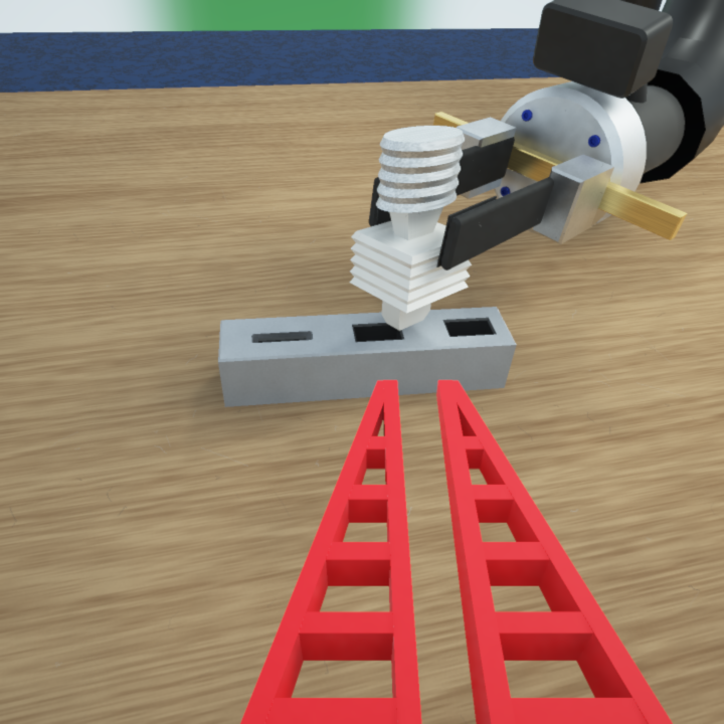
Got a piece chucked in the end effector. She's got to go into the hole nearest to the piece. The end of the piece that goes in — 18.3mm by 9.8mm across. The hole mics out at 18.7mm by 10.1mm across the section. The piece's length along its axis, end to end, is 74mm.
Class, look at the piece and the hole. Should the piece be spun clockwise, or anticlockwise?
clockwise
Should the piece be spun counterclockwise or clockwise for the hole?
Clockwise
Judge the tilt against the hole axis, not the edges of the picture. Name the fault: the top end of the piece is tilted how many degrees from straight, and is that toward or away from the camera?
8 degrees away from the camera
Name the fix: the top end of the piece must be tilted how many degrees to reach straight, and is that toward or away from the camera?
8 degrees toward the camera
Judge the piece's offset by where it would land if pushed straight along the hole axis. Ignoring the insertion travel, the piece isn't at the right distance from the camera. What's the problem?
It's too far from the camera.
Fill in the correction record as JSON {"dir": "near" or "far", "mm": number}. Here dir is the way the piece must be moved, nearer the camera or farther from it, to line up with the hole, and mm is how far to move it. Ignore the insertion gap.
{"dir": "near", "mm": 3}
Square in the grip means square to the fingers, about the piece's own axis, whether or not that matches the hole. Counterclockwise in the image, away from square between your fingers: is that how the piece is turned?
No
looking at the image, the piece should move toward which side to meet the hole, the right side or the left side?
the left side
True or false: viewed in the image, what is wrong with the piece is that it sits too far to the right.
True
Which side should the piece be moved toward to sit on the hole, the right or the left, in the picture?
left
